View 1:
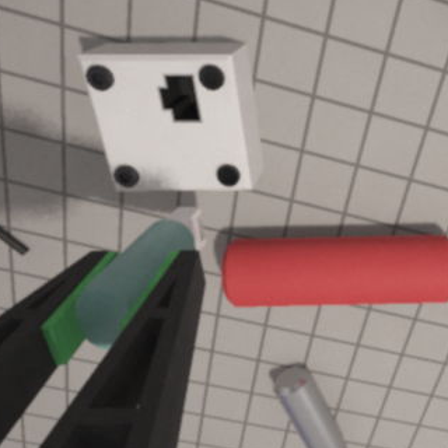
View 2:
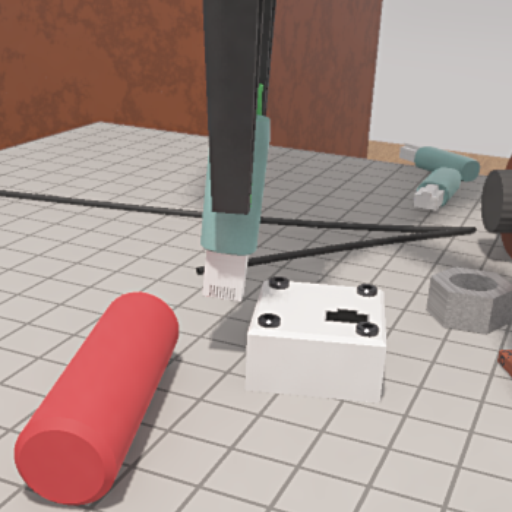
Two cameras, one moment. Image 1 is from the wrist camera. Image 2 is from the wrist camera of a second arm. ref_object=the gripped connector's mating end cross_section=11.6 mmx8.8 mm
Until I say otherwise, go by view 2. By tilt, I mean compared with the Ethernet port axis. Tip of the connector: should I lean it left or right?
Right.
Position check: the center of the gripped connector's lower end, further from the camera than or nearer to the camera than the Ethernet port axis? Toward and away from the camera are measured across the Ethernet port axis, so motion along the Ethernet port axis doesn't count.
further
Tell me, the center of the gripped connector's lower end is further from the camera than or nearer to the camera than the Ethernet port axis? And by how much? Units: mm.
6.4 mm further
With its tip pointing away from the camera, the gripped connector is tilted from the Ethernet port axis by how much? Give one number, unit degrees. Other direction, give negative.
-1
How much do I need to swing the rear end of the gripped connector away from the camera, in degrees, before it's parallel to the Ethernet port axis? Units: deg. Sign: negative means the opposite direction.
-1
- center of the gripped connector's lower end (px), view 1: x=192, y=224
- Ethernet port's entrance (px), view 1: x=183, y=98
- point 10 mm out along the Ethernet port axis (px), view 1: x=170, y=108
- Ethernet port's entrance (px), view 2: x=347, y=317
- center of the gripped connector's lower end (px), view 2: x=223, y=295
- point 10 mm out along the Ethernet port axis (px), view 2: x=350, y=285
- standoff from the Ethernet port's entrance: 2.0 mm
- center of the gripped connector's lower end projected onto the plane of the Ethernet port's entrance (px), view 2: x=223, y=301
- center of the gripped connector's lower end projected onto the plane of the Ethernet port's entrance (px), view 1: x=194, y=221
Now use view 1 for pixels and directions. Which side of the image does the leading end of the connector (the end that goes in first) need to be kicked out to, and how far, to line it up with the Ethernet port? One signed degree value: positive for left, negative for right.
2°
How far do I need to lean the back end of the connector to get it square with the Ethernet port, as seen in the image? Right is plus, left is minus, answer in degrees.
2°
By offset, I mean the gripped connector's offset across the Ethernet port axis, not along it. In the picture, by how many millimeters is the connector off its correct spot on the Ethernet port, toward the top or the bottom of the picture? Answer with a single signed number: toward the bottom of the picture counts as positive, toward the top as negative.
+37.3 mm
